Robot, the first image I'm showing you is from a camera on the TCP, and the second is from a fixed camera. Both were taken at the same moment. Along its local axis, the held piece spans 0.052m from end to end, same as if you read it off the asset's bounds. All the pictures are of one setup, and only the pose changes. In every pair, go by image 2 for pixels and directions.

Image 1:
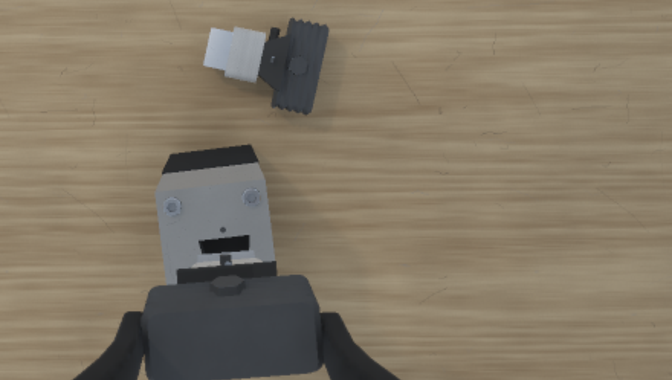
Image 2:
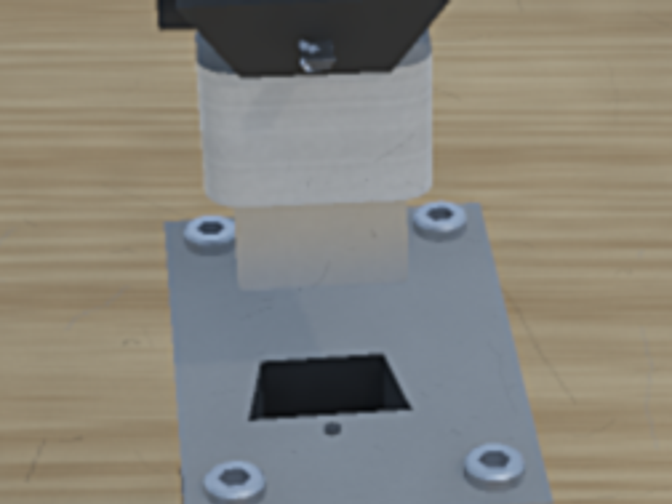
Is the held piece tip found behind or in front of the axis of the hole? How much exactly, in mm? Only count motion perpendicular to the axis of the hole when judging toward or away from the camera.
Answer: 0.0 mm

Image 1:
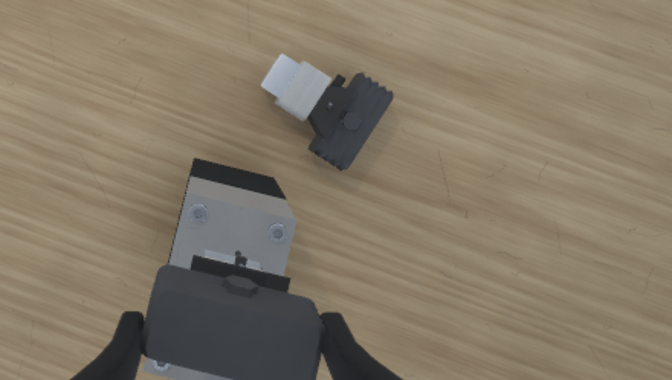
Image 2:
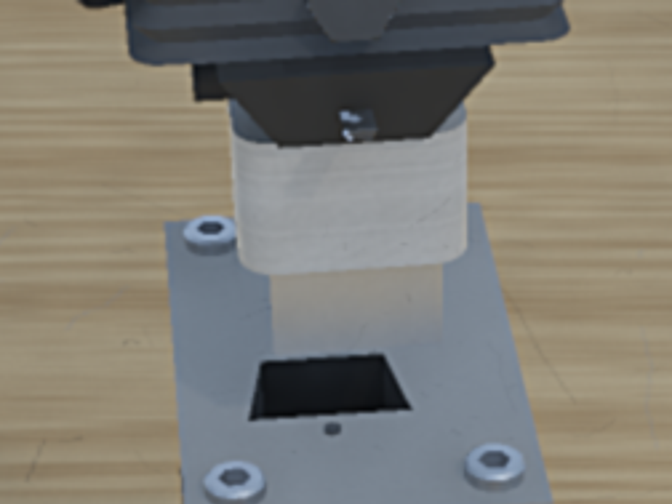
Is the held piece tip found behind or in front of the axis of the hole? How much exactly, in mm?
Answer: In front, 4.6 mm
